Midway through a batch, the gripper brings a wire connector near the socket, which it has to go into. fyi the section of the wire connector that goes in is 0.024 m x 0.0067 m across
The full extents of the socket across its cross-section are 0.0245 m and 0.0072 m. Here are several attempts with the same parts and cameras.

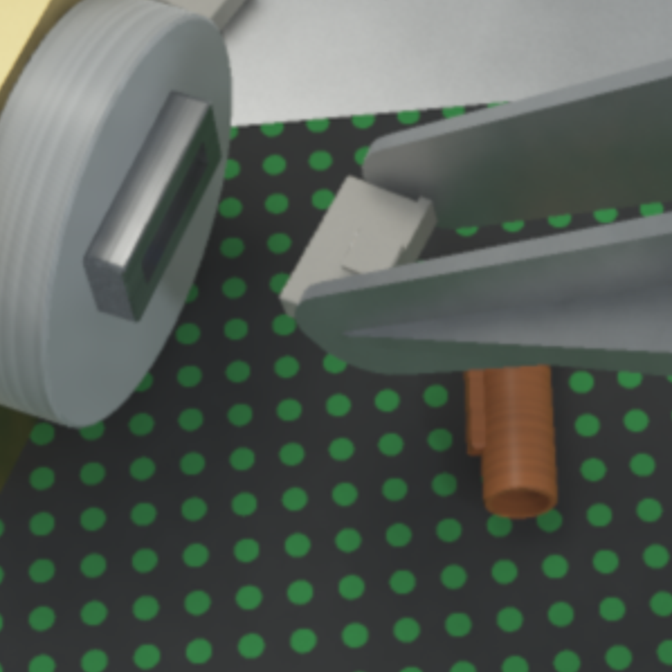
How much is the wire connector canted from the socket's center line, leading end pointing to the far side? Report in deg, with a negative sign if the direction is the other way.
6
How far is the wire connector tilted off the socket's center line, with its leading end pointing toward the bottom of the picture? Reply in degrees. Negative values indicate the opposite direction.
-4
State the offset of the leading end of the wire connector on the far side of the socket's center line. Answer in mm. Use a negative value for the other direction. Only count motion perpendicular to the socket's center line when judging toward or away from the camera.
5.7
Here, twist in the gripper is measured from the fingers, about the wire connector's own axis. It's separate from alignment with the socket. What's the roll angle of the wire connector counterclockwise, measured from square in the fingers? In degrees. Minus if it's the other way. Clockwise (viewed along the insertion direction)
5

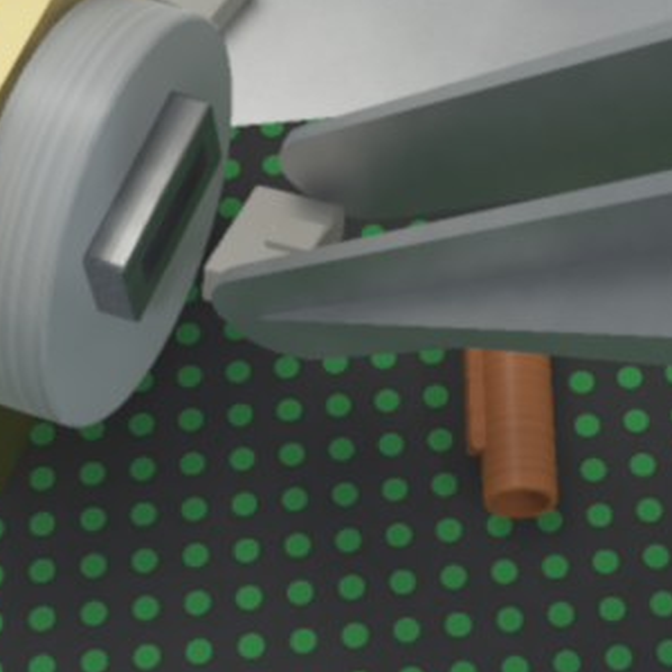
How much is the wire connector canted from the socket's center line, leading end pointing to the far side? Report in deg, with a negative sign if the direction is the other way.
-2
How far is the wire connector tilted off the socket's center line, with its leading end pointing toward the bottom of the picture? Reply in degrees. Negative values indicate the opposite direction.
3
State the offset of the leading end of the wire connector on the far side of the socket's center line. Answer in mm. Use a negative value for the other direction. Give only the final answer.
1.8
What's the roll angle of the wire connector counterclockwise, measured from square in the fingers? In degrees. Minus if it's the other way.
-23

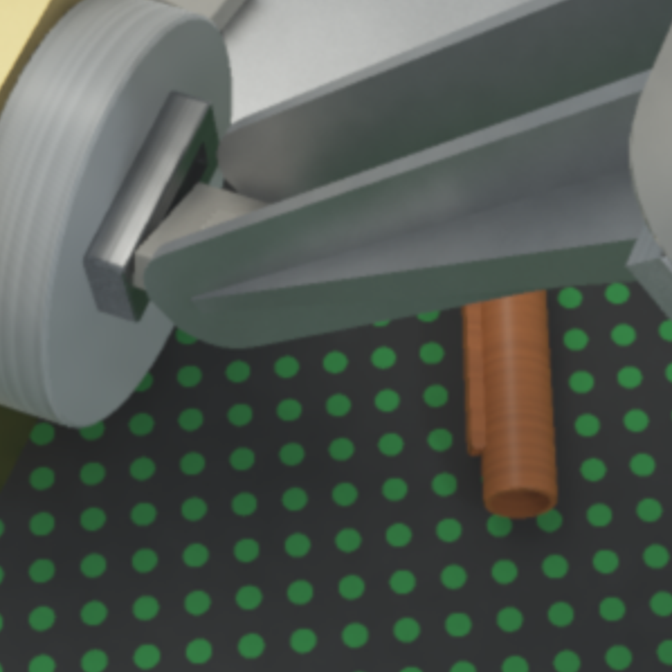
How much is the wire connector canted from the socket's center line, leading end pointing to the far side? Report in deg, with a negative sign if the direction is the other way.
0
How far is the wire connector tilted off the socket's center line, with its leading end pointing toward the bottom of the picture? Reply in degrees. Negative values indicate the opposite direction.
0
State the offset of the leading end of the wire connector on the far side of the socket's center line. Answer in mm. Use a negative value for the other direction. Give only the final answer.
-2.0
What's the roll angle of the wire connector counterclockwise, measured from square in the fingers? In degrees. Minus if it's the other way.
-19

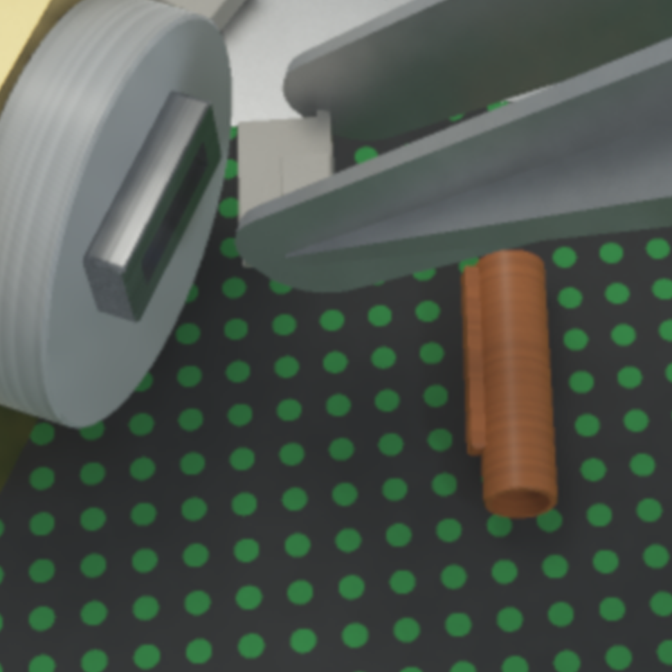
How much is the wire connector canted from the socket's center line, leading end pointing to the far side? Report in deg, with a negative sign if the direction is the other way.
-12
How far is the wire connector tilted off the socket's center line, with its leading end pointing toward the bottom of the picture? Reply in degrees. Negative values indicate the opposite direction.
21
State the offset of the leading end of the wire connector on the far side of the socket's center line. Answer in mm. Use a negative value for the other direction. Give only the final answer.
0.5
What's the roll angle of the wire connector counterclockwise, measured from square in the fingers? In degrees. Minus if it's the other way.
0

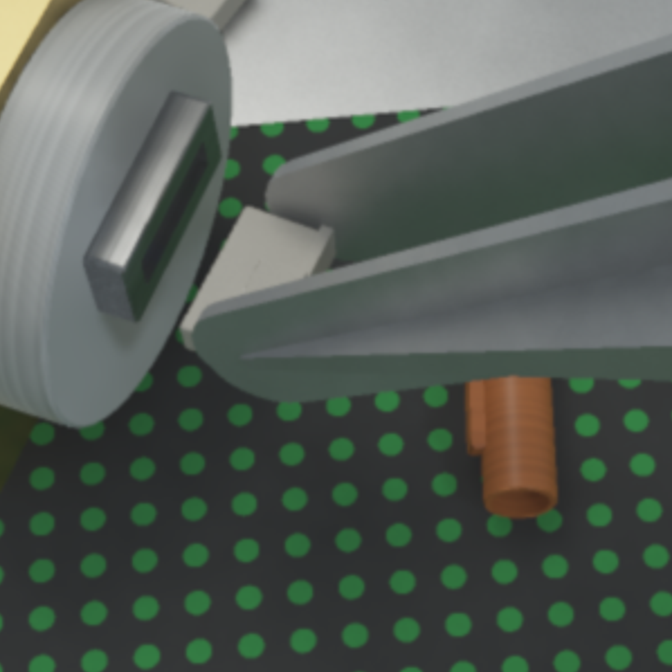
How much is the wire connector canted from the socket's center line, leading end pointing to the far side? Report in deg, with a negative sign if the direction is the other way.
1
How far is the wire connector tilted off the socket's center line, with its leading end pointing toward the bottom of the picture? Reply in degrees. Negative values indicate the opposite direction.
-2
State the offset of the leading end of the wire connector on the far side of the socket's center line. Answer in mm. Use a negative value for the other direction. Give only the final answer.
-4.3
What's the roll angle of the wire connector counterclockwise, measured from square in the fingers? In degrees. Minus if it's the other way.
5

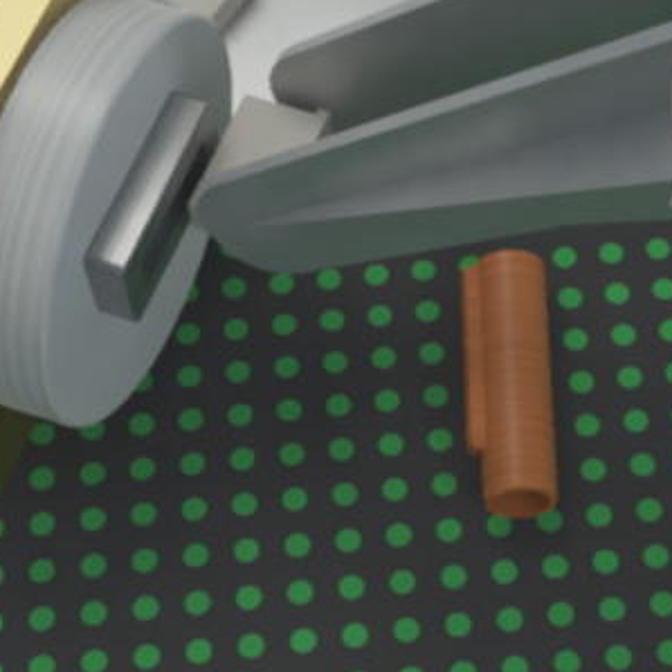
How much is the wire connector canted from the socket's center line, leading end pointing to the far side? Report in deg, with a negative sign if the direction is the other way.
0
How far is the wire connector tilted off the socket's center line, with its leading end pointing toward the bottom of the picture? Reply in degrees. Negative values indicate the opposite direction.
0
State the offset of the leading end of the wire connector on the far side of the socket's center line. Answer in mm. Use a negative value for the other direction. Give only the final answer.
9.8
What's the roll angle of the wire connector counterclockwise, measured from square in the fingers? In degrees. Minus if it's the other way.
3

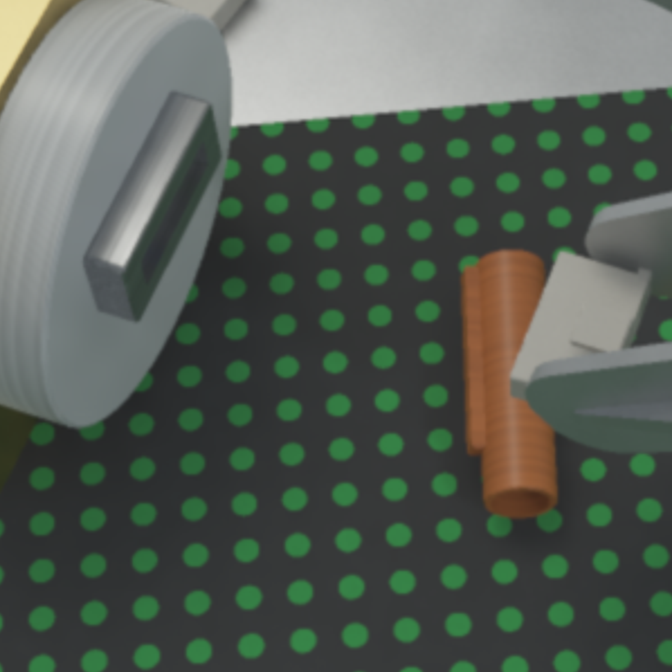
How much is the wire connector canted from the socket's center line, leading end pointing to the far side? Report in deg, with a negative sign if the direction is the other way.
0
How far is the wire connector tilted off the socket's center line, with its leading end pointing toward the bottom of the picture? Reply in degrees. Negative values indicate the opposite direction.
0
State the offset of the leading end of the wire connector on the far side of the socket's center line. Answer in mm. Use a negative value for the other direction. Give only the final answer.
0.0
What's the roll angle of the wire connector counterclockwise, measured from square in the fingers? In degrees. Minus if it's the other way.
0

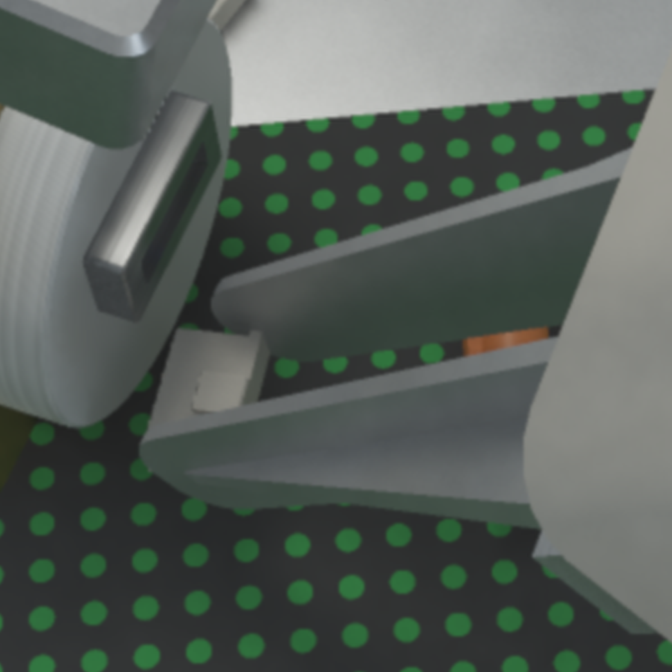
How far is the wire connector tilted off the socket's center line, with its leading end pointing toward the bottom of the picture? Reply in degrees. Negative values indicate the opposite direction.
11
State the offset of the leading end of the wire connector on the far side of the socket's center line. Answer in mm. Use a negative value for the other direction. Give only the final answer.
17.0
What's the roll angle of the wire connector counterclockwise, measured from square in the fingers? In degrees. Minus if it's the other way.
0
